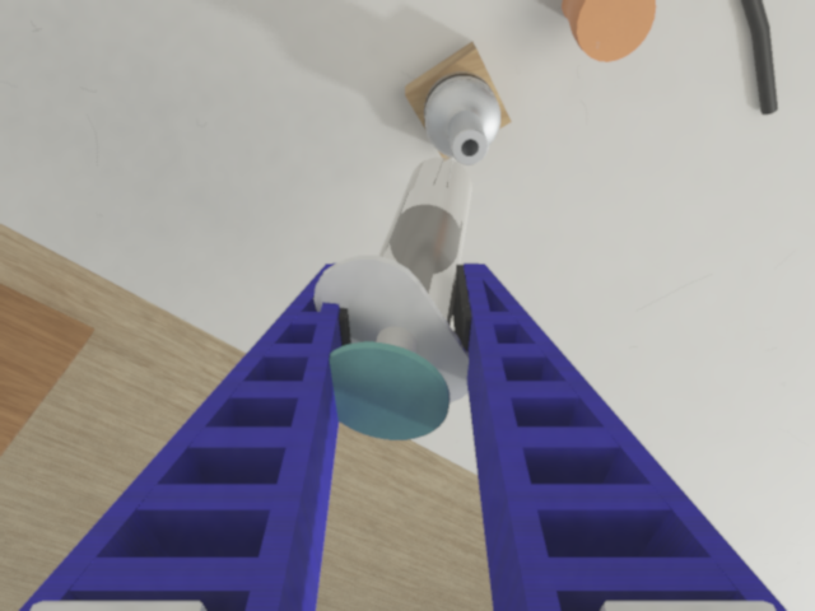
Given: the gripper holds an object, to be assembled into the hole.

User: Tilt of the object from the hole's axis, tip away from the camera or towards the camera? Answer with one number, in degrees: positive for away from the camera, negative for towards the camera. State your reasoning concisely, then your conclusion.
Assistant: Tip at [447, 161]
50 mm back along its center line: [428, 230]
If it were straight, that would be at [459, 233]
The difference has a component of 8.3 px towards the camera
At about 3.15 px/mm, that's 8.3 / 3.15 = 2.6 mm
Its tail end leans asin(2.6 / 50) = 3° that way, so its tip points away from the camera
Answer: 3

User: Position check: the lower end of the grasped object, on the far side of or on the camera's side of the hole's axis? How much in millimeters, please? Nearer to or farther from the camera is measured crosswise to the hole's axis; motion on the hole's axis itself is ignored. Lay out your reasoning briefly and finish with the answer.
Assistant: Tip at [447, 161], hole at [469, 147]
Gap along the axis ≈ 0.5 mm
Pushed straight in, it lands at [447, 161]
Its miss has a component of 6.9 px away from the camera
Scale that way ≈ 2.71 px/mm
Offset = 6.9 / 2.71 = 2.5 mm
Answer: Far side, 2.5 mm

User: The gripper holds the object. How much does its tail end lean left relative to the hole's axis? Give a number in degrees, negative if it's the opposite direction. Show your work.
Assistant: Tip at [447, 161]
50 mm back along its center line: [428, 230]
If it were straight, that would be at [459, 233]
The difference has a component of 29.6 px left
At about 3.63 px/mm, that's 29.6 / 3.63 = 8.2 mm
Its tail end leans asin(8.2 / 50) = 9° that way, so its tip points right
Answer: 9
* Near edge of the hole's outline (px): [468, 139]
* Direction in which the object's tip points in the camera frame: [0.17, -0.61, 0.77]
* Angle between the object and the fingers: 10°
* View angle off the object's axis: 22°
